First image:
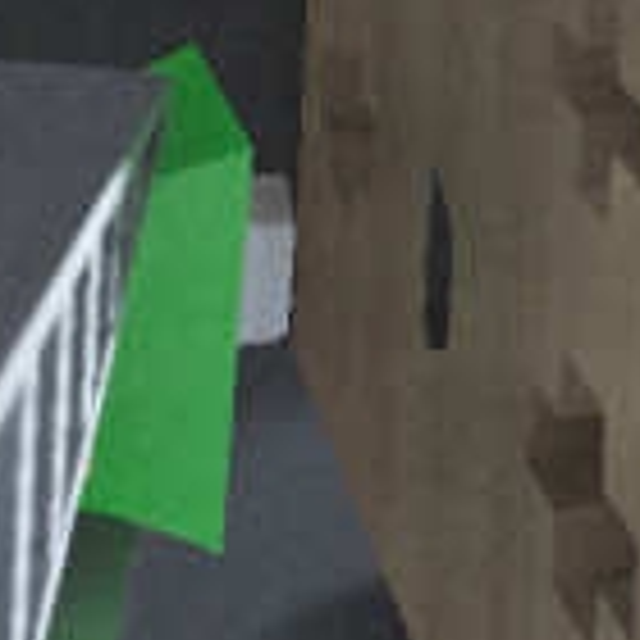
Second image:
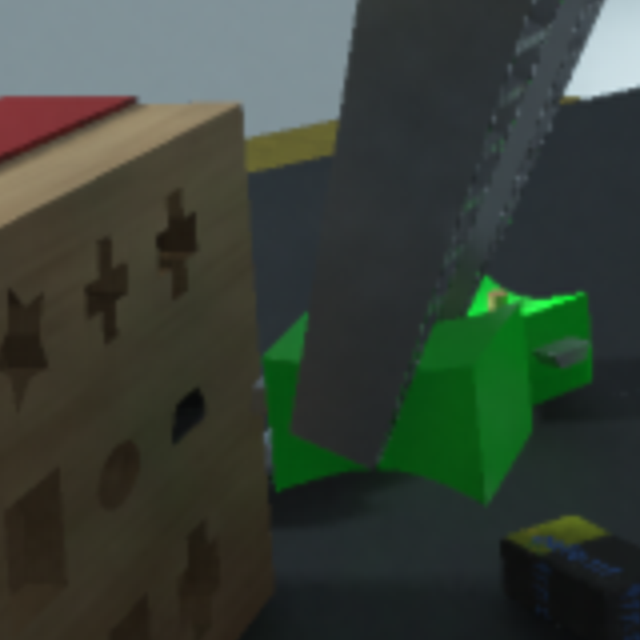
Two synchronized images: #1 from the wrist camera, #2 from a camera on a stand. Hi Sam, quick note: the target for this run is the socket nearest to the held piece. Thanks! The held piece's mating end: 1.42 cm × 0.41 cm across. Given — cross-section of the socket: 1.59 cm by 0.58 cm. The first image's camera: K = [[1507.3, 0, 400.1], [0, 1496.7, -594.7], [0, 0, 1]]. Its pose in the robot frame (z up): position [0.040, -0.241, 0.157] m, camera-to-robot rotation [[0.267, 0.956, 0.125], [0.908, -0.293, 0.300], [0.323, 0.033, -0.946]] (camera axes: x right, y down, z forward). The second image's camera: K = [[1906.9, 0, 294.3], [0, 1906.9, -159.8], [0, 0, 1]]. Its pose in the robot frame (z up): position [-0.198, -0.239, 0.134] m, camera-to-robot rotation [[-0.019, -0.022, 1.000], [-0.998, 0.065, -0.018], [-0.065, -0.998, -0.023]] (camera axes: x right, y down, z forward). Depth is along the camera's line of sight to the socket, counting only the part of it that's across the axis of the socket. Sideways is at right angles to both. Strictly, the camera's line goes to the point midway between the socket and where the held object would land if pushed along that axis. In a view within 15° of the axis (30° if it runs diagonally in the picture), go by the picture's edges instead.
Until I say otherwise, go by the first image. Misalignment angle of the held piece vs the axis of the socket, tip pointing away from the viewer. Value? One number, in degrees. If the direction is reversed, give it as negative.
2.0
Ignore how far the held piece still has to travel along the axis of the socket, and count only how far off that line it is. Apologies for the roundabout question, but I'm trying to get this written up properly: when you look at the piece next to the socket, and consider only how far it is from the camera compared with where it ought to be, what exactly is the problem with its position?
It's too close to the camera
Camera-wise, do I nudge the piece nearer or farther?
farther
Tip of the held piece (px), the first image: (285, 267)
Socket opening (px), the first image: (438, 269)
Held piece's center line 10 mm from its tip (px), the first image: (169, 279)
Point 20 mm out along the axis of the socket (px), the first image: (229, 302)
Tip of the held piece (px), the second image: (264, 387)
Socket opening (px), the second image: (188, 413)
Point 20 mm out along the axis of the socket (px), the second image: (296, 417)
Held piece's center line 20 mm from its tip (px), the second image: (375, 392)
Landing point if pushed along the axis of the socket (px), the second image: (170, 383)
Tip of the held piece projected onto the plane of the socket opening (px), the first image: (471, 238)
